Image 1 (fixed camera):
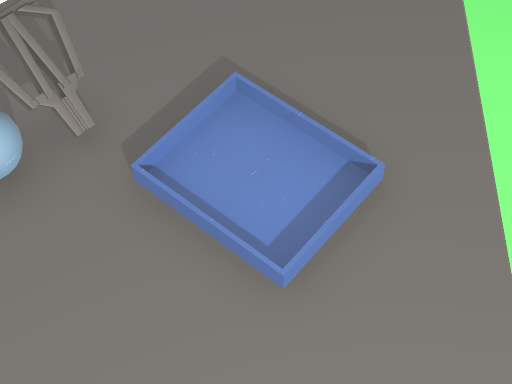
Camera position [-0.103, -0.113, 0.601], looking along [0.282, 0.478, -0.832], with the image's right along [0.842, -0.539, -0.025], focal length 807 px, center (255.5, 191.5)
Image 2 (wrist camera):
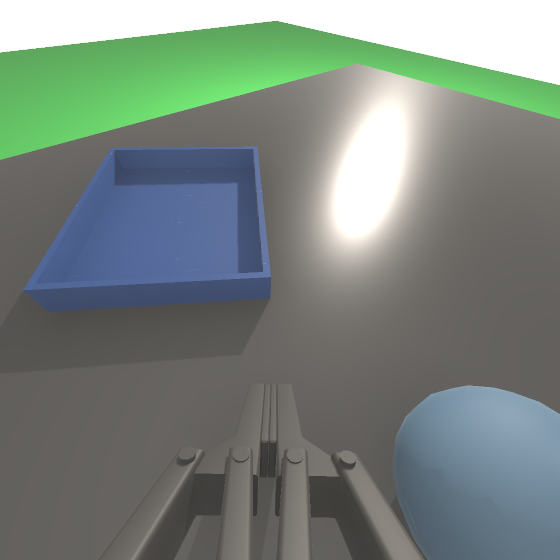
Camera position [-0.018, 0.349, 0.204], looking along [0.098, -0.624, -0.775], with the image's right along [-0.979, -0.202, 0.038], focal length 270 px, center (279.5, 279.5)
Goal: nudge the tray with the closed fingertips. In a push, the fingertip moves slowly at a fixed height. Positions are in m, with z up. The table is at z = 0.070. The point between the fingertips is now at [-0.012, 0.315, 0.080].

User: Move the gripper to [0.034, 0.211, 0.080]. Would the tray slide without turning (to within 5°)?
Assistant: No.

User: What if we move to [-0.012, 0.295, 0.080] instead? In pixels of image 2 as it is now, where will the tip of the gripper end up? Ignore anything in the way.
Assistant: [279, 356]

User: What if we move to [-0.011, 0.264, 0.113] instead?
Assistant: [294, 264]
